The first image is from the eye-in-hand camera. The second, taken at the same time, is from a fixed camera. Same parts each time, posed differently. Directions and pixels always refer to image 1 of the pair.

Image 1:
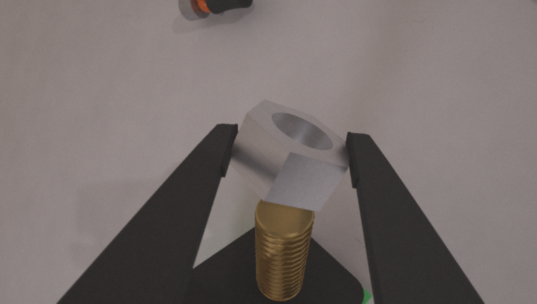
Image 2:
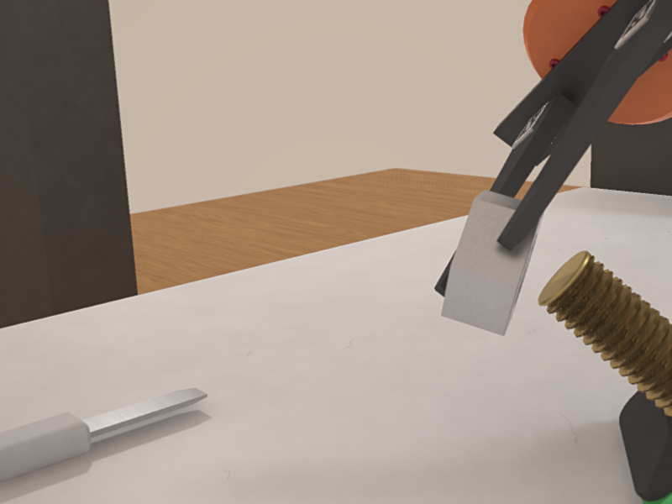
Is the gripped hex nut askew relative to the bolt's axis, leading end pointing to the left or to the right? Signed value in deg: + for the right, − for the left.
-22.0

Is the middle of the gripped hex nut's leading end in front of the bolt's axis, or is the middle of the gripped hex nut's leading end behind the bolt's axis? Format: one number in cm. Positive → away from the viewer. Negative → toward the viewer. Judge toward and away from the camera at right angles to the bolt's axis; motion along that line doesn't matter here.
0.92
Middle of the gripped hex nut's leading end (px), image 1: (279, 173)
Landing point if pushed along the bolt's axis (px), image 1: (278, 192)

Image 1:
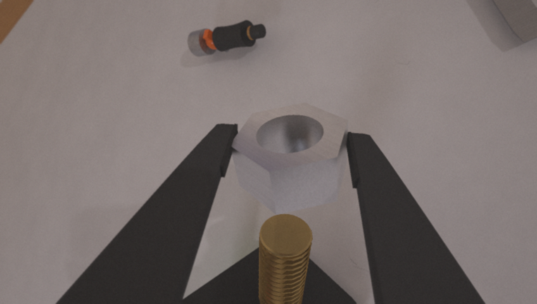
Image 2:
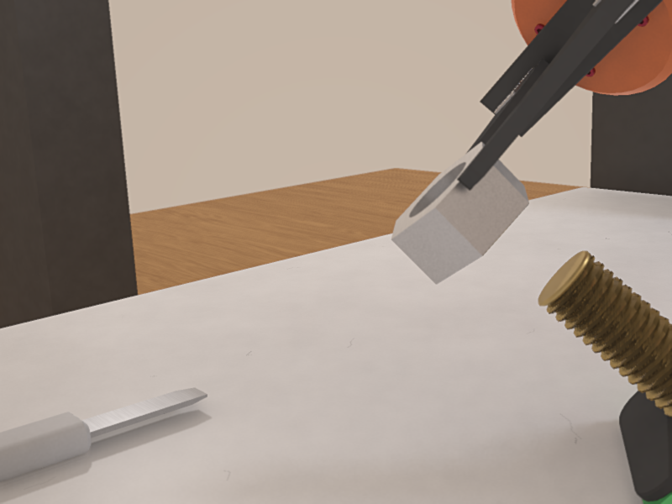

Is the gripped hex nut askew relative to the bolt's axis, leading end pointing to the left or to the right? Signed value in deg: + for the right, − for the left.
8.5

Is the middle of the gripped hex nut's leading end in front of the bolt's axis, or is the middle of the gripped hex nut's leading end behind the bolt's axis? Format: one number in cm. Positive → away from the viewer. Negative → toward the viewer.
0.69
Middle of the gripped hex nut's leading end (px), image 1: (293, 174)
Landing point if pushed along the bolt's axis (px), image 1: (289, 220)

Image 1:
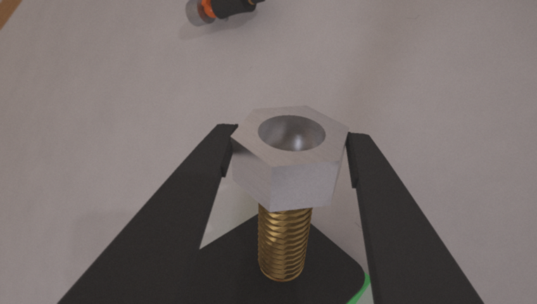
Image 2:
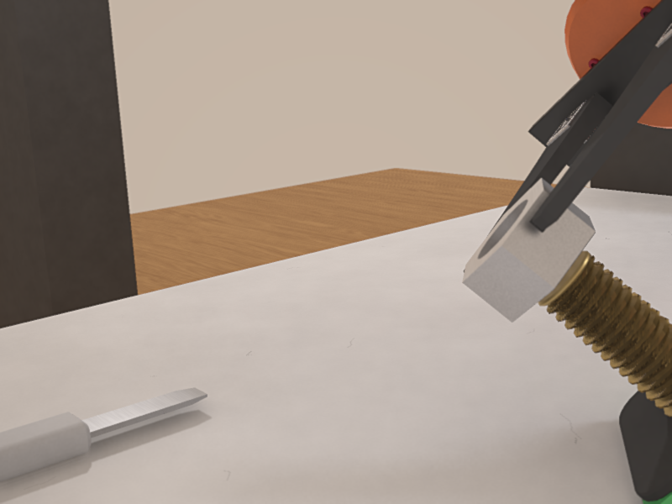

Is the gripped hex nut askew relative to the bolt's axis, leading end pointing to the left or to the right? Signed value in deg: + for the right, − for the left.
-0.2

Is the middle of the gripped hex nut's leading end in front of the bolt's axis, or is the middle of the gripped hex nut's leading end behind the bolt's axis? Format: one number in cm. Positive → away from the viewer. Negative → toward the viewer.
0.01
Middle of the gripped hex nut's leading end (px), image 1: (287, 174)
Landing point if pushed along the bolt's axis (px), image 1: (287, 181)

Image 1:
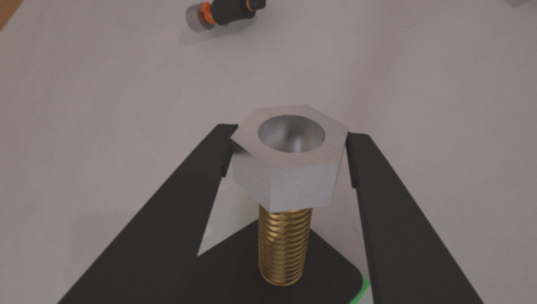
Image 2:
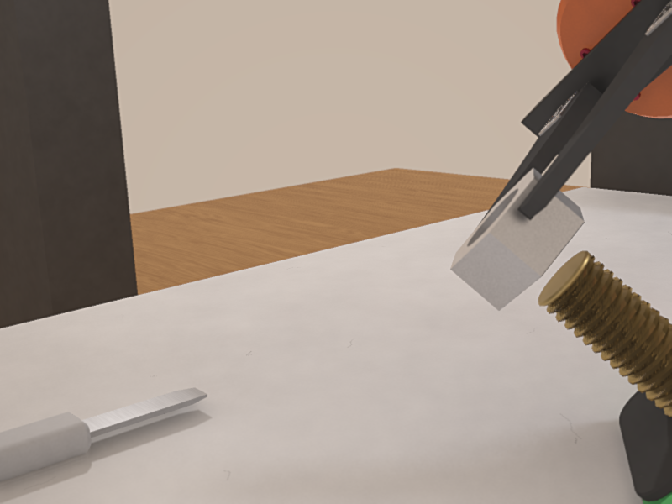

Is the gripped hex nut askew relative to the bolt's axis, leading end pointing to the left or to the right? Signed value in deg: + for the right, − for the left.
0.0

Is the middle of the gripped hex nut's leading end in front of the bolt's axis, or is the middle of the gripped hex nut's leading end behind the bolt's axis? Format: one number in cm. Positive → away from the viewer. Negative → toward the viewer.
0.00
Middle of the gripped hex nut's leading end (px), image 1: (288, 174)
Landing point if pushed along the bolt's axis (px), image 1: (286, 189)

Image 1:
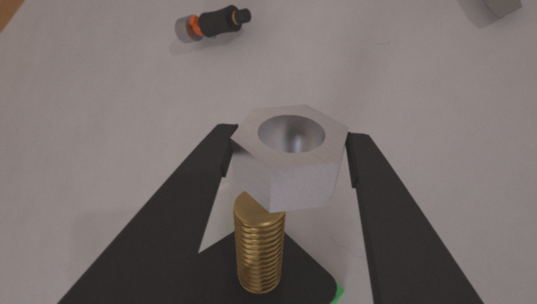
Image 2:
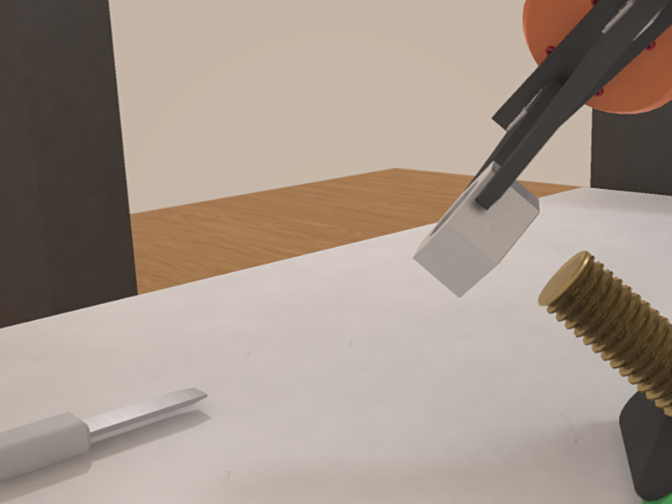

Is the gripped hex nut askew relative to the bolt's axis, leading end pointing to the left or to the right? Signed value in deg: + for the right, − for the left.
0.0

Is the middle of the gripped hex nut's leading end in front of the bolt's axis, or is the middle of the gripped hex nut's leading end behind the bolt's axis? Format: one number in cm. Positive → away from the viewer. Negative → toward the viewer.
-0.12
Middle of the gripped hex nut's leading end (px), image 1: (288, 174)
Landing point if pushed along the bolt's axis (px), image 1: (285, 207)
